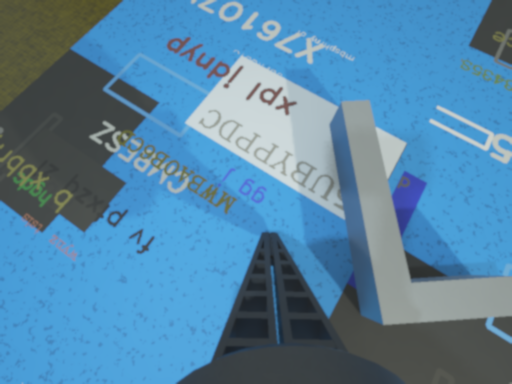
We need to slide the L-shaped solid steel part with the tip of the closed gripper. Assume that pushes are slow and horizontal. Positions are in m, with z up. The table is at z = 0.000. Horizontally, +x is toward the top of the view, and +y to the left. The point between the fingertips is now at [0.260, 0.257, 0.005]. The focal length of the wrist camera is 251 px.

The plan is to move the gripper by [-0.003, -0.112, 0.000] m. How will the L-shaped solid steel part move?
It slides, and turns counterclockwise by about 35° (seen from above).

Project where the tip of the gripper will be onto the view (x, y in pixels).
[432, 241]
